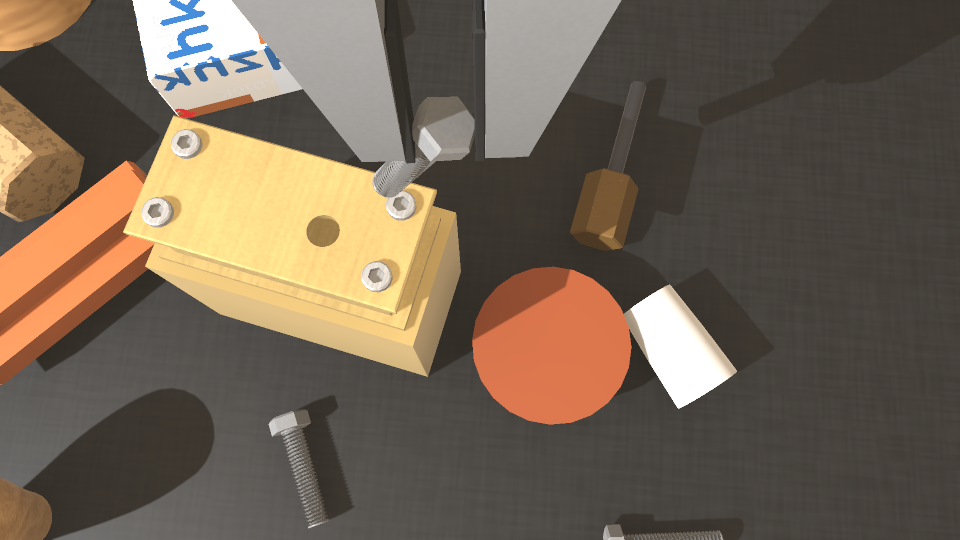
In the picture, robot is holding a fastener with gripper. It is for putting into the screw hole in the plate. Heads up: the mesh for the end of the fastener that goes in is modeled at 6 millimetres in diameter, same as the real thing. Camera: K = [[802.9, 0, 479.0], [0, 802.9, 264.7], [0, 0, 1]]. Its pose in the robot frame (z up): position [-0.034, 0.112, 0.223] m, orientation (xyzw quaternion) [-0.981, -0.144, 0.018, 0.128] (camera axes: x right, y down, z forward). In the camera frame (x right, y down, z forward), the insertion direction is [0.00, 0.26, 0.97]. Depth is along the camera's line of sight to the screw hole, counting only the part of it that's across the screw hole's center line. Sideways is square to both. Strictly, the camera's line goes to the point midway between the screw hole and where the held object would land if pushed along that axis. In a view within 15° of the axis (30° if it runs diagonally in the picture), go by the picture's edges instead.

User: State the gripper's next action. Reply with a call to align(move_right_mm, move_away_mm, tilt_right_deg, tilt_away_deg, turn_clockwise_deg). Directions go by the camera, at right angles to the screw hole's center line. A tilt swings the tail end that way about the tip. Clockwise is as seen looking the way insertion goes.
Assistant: align(-14.8, -0.6, -23, 12, 0)
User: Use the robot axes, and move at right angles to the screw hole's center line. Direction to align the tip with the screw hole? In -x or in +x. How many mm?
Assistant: 11 mm -x
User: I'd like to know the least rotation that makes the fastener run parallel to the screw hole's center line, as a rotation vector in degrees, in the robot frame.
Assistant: [7, -25, 0]
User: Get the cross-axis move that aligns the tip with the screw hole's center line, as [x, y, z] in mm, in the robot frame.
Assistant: [-10.6, -10.4, 0.0]
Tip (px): [386, 183]
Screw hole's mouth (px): [323, 230]
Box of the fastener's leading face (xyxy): [371, 168, 401, 197]
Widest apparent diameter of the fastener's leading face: 31 px
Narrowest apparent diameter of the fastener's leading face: 27 px
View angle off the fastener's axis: 27°
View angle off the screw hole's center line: 20°
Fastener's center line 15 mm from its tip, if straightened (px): [377, 151]
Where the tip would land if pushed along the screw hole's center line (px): [391, 197]
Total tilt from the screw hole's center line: 26°
